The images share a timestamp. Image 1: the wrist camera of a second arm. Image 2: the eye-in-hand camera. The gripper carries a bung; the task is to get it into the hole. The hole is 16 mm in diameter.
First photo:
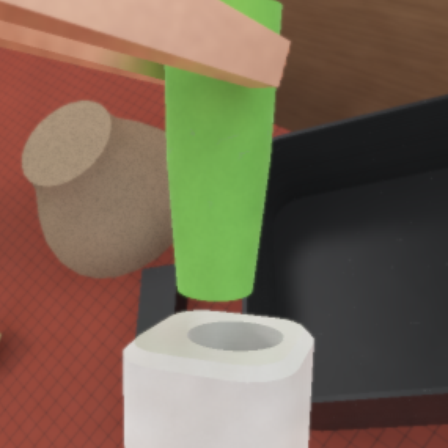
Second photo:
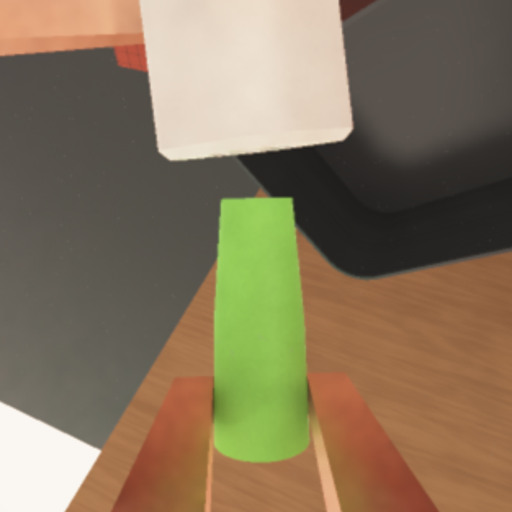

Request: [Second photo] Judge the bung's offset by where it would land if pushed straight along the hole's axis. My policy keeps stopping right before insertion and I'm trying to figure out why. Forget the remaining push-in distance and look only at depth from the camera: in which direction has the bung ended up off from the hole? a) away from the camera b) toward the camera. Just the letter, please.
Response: b
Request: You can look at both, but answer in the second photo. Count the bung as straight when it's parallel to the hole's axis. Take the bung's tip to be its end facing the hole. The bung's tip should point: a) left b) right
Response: a
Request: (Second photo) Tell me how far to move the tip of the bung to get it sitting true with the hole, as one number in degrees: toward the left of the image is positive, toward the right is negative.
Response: 6°
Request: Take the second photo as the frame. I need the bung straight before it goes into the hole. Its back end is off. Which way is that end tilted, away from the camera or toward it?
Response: Toward the camera.
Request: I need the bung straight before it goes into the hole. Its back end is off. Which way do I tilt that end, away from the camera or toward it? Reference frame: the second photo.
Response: Away from the camera.
